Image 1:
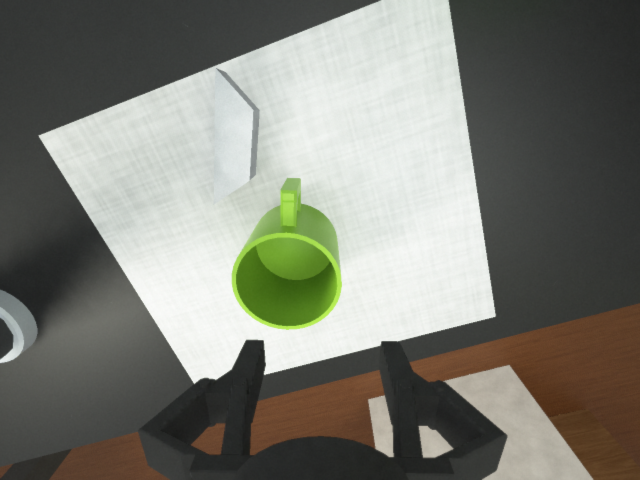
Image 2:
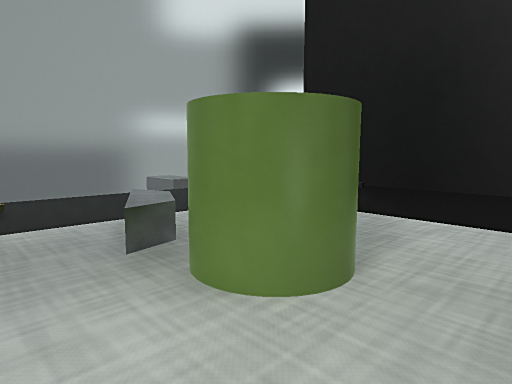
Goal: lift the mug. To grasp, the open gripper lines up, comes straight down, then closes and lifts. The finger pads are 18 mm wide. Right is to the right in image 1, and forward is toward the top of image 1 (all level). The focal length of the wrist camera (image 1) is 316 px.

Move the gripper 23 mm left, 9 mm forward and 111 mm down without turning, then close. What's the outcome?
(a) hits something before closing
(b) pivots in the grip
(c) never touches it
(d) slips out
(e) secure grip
a

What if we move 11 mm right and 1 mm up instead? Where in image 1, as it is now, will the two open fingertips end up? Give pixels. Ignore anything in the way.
[286, 354] and [401, 355]

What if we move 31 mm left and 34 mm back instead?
[215, 398] and [321, 399]

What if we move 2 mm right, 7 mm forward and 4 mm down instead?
[269, 337] and [383, 338]

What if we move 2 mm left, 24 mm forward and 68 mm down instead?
[276, 259] and [363, 260]

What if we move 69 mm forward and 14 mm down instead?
[260, 224] and [385, 225]

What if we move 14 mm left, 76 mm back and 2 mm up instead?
[250, 452] and [349, 453]

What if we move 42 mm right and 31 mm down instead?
[339, 319] and [438, 320]

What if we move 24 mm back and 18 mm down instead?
[272, 363] and [372, 364]
